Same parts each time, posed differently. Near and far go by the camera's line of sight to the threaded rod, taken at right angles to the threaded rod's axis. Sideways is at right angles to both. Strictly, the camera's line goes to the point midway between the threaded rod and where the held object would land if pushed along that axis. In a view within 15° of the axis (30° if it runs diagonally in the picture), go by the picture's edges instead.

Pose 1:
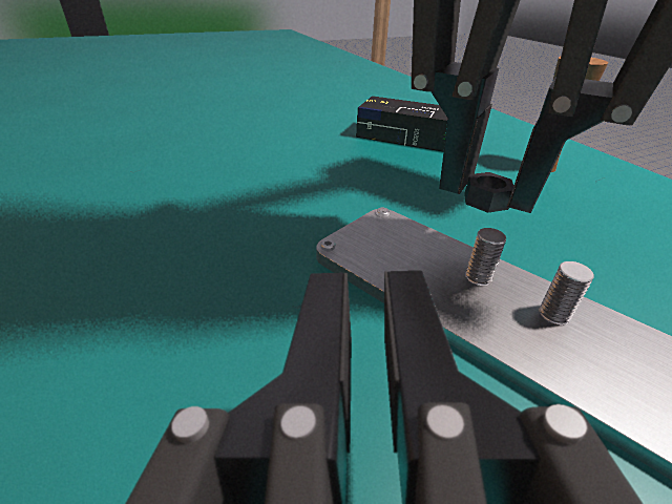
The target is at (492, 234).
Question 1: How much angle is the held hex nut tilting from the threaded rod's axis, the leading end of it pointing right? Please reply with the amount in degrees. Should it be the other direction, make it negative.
0
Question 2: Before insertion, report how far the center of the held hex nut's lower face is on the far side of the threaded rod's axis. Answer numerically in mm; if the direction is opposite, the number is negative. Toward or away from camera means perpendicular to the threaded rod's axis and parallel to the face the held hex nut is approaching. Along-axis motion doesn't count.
23
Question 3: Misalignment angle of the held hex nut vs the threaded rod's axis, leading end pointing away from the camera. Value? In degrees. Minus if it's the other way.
0

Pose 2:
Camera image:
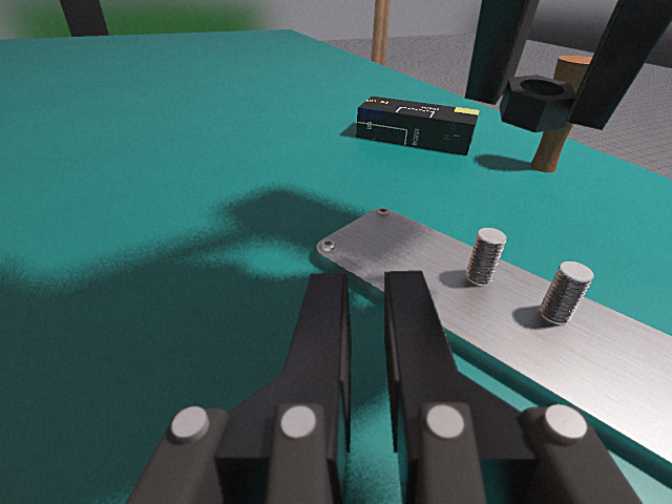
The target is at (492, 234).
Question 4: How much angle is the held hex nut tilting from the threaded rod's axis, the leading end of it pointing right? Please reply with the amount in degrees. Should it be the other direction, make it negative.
-3
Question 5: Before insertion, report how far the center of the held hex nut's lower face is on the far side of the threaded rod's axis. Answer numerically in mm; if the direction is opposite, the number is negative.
-3
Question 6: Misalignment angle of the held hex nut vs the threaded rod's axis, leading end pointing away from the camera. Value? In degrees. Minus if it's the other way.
7

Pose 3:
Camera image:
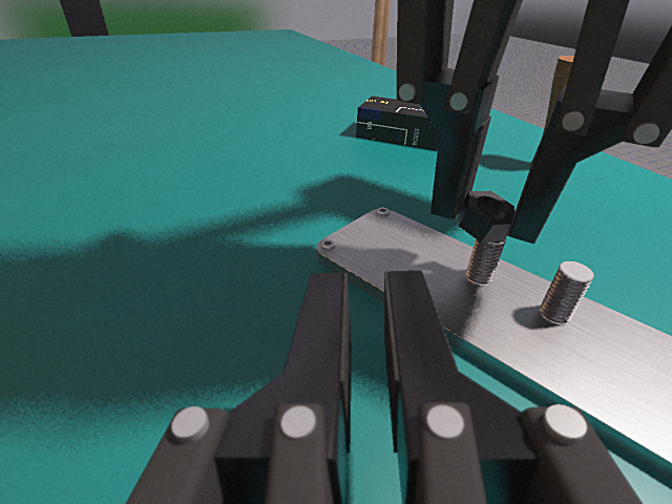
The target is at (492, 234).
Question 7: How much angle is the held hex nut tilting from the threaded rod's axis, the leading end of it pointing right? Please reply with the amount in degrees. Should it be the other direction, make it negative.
-14
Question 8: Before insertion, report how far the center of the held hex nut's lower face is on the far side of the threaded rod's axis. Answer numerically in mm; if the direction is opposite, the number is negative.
0
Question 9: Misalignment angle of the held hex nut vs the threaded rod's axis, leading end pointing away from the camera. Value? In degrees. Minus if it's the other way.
6

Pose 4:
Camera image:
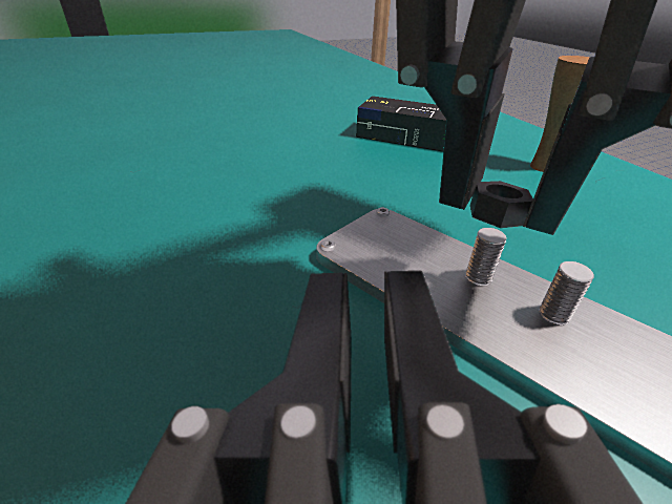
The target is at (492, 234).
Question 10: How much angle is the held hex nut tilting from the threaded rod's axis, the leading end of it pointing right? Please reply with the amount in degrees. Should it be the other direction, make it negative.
0
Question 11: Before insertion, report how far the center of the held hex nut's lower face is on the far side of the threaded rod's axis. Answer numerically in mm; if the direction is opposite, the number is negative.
-5
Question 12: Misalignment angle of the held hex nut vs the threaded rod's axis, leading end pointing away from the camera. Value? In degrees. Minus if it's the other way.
-6
